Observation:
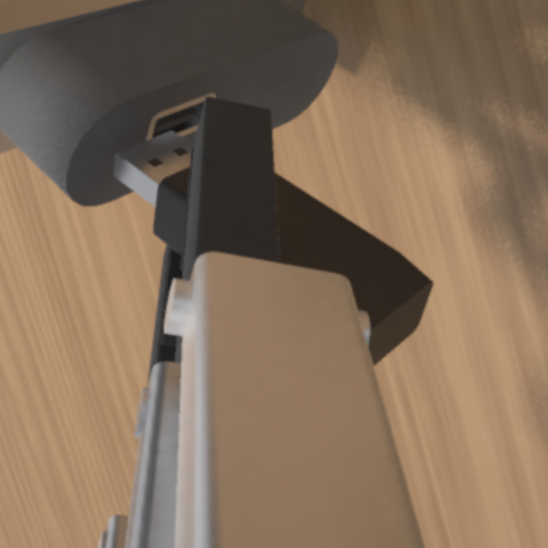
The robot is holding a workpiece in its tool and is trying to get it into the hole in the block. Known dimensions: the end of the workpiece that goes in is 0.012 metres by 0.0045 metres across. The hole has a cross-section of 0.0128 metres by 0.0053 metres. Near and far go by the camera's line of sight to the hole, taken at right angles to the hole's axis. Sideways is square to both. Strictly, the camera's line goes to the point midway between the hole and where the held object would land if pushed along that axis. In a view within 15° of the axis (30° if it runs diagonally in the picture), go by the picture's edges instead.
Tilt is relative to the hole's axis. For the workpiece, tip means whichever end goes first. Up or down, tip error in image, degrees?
Down 5°

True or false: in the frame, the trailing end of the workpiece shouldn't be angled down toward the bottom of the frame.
False

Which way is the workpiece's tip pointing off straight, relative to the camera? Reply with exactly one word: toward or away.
away

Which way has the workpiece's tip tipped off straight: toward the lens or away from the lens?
Away from the lens, by 5°.

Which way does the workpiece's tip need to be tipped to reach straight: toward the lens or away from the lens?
Toward the lens, by 5°.

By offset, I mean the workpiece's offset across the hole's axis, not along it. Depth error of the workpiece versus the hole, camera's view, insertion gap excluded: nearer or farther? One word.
nearer

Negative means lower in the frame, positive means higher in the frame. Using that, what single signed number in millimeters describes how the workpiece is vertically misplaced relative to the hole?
-8.1 mm

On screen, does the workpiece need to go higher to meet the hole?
Yes
